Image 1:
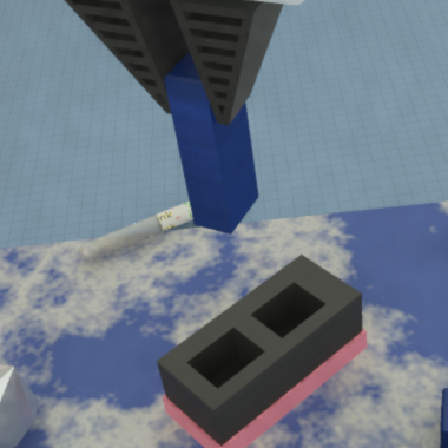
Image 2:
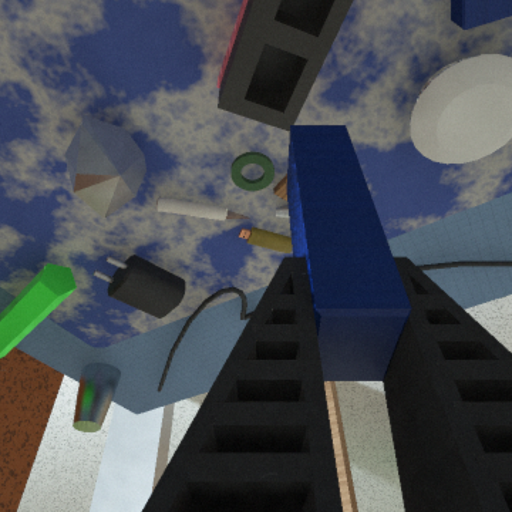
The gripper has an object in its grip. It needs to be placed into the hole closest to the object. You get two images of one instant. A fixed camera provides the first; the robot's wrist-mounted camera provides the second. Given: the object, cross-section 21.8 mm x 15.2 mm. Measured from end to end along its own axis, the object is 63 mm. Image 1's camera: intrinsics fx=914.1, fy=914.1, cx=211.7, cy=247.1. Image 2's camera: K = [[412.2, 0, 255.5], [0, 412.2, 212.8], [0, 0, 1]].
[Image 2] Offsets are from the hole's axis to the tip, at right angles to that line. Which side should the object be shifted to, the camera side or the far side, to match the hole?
The far side, 6 mm.
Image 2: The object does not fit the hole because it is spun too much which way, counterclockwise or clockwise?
counterclockwise
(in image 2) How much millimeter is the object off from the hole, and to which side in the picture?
8 mm to the right
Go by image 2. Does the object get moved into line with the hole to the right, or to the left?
left
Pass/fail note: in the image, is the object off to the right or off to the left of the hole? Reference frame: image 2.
Off to the right
